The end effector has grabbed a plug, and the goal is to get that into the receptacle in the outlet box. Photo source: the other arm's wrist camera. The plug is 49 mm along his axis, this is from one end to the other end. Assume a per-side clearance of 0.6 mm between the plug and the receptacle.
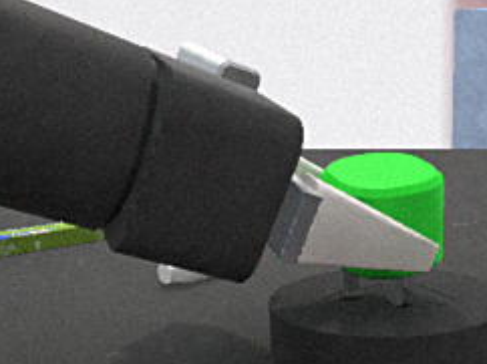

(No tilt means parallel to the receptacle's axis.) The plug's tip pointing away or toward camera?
away

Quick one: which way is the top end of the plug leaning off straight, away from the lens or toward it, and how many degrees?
Toward the lens, 10°

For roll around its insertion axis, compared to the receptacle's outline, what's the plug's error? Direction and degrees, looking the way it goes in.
Clockwise 10°

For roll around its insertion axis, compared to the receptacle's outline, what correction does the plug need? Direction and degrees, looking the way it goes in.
Counterclockwise 10°

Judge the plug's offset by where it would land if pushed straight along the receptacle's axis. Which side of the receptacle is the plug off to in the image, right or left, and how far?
Left, 1 mm

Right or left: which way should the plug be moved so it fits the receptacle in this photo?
right

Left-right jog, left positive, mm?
-1 mm
